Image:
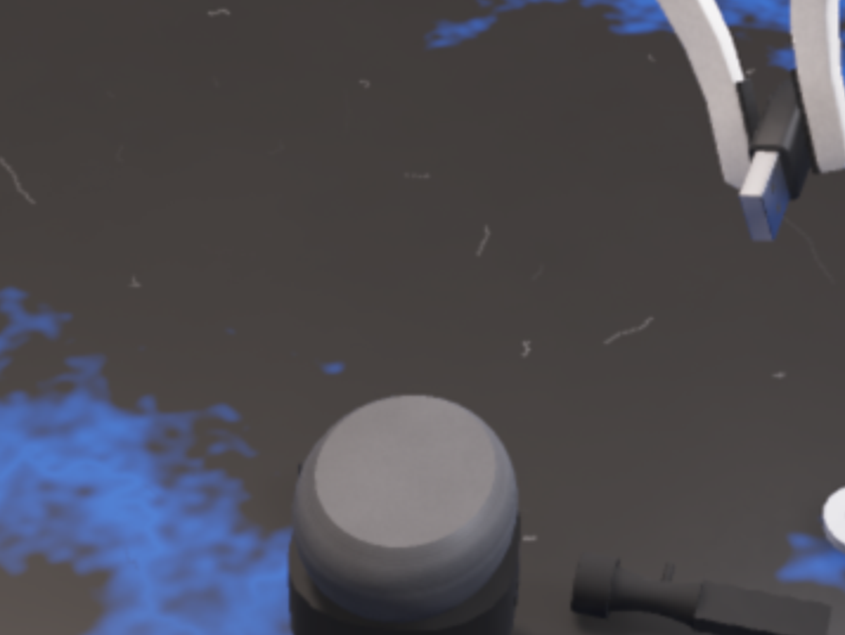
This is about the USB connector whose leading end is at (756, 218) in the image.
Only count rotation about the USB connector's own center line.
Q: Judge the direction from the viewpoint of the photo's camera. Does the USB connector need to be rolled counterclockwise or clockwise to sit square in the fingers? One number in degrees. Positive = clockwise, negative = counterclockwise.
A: -13
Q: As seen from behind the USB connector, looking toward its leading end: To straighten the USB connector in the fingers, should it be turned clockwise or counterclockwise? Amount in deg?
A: Clockwise, 13°
